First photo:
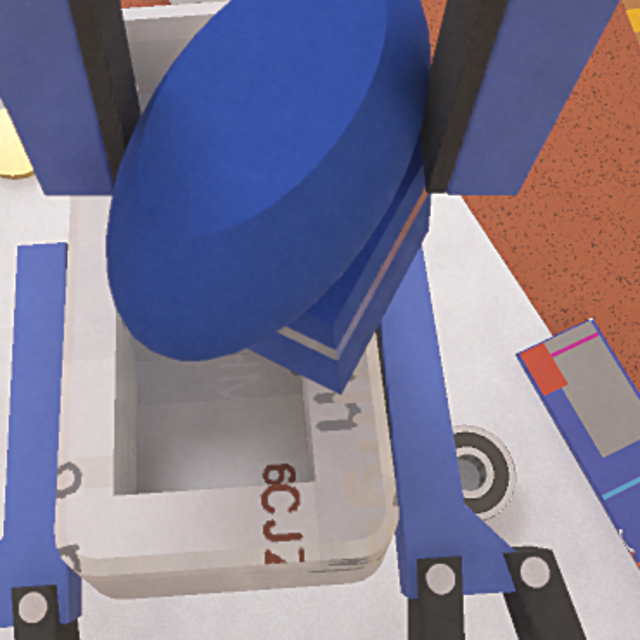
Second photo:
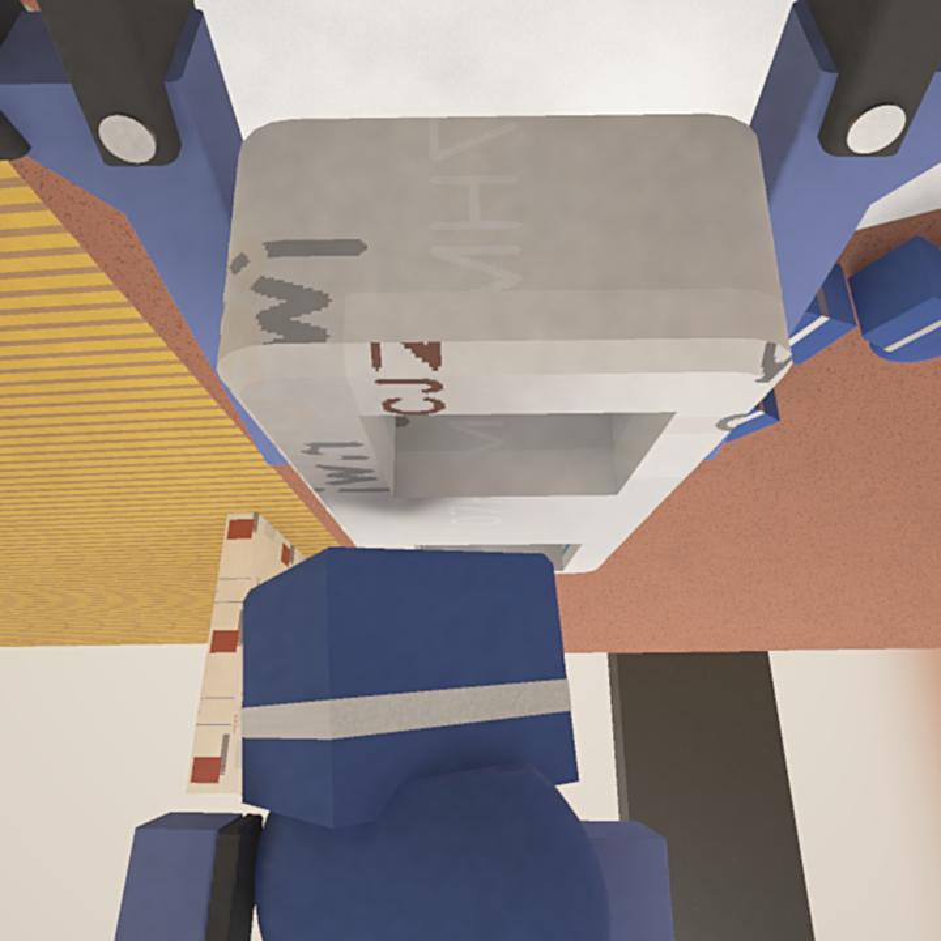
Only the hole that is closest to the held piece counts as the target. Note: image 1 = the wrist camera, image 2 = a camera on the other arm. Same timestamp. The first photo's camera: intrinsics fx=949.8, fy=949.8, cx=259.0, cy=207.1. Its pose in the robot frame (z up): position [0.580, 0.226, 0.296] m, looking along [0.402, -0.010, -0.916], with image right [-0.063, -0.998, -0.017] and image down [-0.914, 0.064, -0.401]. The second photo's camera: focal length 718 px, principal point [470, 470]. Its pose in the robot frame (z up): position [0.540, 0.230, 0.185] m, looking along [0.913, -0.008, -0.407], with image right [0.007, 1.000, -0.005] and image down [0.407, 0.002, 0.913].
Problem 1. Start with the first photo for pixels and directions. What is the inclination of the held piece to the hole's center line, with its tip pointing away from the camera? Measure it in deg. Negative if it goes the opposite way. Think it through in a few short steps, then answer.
If it were straight, the held piece would be seen about 26° from end-on
It's seen about 27° from end-on
Its back end leans 27 - 26 = 1° farther from the camera, so its tip points closer to the camera
=> -1
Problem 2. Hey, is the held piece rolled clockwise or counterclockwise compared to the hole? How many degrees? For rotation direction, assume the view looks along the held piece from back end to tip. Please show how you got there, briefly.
Across its tip, its midline runs from [221, 238] to [382, 311]
Matched to the hole, that would run from [209, 283] to [390, 264]
So it's rolled about 33° clockwise
=> Clockwise, 33°
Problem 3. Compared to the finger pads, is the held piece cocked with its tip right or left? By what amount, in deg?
Right, 7°
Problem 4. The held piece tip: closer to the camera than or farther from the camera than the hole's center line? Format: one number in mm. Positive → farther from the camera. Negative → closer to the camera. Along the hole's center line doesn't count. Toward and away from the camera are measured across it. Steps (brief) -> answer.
The first photo: tip at [299, 274], hole at [210, 391]
The second photo: tip at [391, 571], hole at [510, 462]
Let g be the gap along the axis, d the offset away from the first photo's camera, and s the offset to the right in the first photo
s ≈ 15.3 mm
In the first photo it looks 13.6 mm out along the axis: 0.34 g + 0.93 d - 0.14 s = 13.6
In the second photo it looks 13.5 mm out along the axis: 0.95 g + 0.31 d = 13.5
Solving: g = 9.9 mm, d = 13.3 mm
=> 13.3
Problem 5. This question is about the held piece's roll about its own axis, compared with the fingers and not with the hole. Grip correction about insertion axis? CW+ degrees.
-30°
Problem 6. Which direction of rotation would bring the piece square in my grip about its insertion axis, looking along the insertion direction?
Counterclockwise
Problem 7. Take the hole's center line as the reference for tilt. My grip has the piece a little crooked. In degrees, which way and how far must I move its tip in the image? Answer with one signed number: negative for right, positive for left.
4°
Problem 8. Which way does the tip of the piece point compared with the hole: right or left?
Right
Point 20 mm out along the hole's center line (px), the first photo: [198, 341]
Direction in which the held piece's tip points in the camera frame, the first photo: [0.11, 0.50, 0.86]
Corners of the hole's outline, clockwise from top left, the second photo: [358, 415], [677, 411], [617, 495], [393, 498]
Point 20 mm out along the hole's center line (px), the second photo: [515, 645]
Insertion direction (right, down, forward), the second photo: [-0.01, -0.96, 0.30]
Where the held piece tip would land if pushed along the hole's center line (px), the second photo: [392, 496]
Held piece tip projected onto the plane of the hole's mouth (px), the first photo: [299, 301]
